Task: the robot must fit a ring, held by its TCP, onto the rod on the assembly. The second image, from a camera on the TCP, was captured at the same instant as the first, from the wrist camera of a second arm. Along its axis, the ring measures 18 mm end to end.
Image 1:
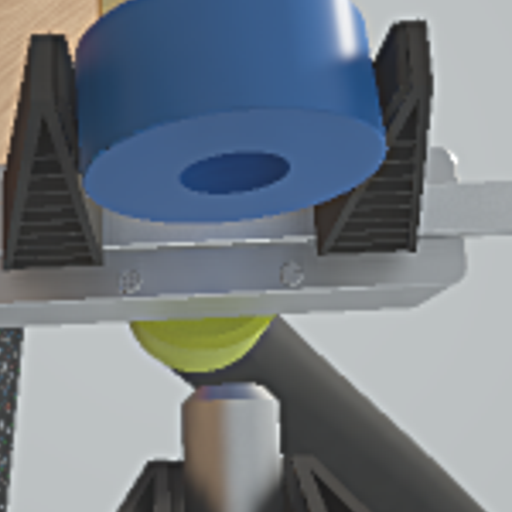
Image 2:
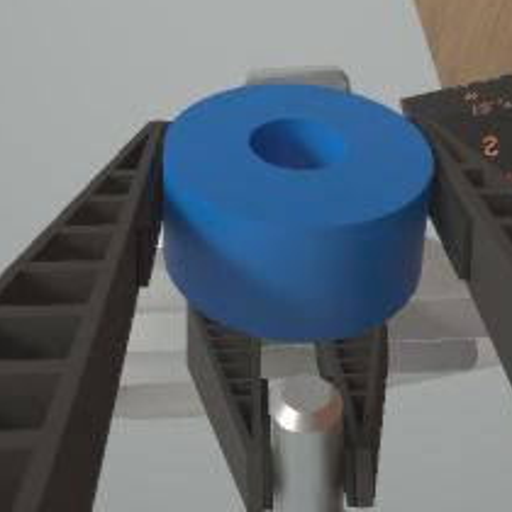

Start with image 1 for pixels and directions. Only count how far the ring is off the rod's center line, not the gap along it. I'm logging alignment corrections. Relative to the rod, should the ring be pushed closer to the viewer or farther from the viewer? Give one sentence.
It should be pushed closer to the viewer.
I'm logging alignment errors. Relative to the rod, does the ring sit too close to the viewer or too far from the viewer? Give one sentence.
It sits too far from the viewer.
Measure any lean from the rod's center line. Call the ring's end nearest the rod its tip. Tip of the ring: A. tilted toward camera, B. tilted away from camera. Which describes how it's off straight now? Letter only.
A
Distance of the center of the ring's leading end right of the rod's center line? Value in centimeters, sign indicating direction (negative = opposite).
0.18
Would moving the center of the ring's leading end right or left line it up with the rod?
left
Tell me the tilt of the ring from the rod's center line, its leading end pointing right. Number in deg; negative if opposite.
4.2
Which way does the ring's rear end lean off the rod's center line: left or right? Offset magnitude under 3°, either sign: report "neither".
left
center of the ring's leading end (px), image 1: [234, 174]
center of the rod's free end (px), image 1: [228, 387]
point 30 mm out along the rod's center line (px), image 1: [220, 158]
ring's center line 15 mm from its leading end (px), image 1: [222, 73]
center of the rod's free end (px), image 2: [306, 392]
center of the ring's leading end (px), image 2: [291, 243]
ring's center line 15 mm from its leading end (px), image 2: [296, 159]
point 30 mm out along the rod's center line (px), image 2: [302, 227]
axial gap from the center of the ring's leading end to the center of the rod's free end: 2.82 cm
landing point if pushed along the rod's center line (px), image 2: [295, 399]
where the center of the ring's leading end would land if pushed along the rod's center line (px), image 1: [243, 387]
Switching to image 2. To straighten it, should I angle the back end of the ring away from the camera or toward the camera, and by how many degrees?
Away from the camera, 4.9 degrees
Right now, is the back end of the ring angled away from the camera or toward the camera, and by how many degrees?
Toward the camera, 4.9 degrees
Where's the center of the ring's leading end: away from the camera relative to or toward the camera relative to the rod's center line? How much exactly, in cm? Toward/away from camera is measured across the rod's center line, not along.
toward, 0.15 cm
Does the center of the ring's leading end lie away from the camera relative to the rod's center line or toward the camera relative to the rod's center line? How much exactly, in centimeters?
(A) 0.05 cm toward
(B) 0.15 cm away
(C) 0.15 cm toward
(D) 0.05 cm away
C
